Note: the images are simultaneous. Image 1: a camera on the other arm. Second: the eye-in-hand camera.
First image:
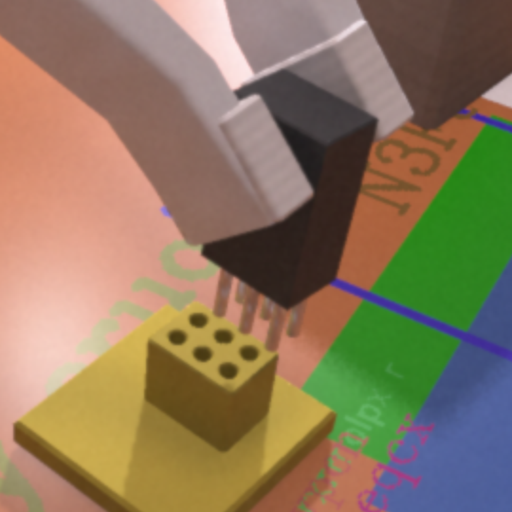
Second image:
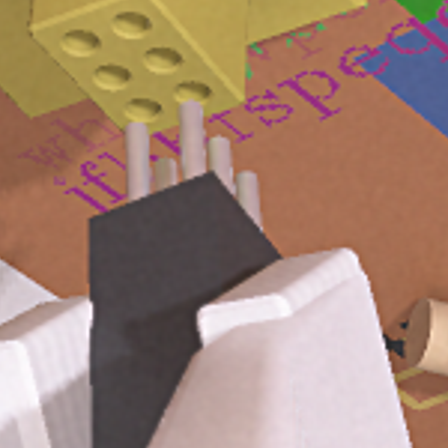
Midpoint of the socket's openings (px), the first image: [213, 345]
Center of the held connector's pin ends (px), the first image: [255, 323]
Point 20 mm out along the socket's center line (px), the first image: [225, 247]
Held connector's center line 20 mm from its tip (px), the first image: [280, 211]
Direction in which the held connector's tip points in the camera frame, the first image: [-0.11, 0.73, 0.67]
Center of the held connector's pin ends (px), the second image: [191, 154]
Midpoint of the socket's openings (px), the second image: [137, 69]
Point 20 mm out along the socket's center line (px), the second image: [119, 265]
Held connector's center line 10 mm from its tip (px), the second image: [197, 248]
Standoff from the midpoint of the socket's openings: 6.5 mm
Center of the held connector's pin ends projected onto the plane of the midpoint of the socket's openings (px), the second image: [195, 94]
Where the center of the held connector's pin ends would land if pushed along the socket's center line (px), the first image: [251, 353]
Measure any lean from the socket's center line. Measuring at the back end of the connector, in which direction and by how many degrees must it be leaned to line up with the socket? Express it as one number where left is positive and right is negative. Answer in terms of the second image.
+5°
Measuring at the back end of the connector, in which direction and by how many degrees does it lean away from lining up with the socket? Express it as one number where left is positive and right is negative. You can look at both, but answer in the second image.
-5°
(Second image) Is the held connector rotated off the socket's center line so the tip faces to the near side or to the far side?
Far side
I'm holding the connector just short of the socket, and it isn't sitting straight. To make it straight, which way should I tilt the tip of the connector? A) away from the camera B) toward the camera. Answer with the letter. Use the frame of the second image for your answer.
B
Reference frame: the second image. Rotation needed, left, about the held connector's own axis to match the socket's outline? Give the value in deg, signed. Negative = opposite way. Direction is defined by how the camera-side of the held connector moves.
3
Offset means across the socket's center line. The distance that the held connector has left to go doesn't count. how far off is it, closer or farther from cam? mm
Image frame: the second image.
farther, 2.9 mm
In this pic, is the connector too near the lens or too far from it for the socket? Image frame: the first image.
Too near
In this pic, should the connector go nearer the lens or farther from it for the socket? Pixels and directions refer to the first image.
Farther
